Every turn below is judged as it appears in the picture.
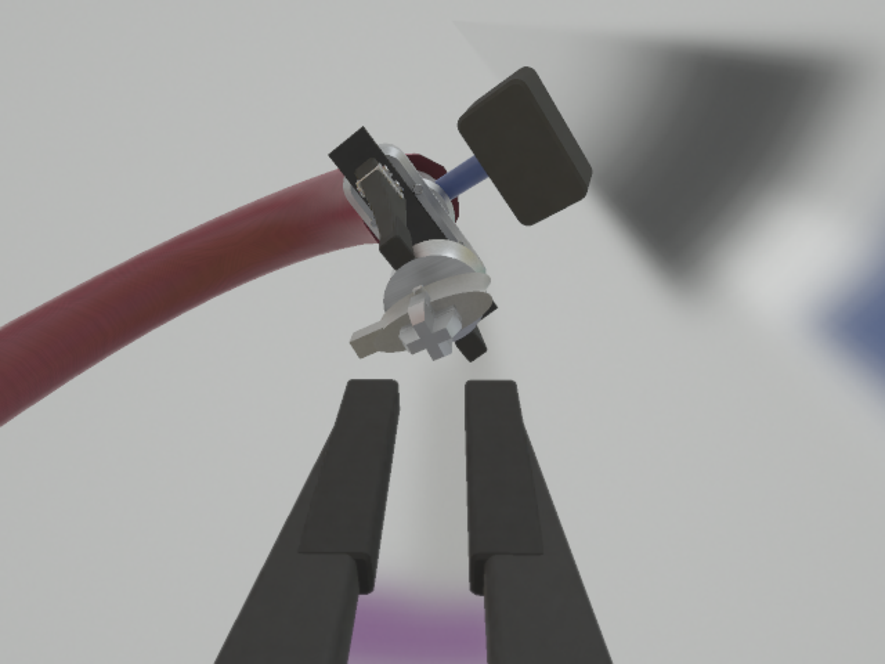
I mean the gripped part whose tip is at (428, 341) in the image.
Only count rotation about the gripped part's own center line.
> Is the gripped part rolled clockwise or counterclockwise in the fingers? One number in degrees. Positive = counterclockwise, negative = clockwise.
-10
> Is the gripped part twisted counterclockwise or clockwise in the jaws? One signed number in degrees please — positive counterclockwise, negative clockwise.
-10
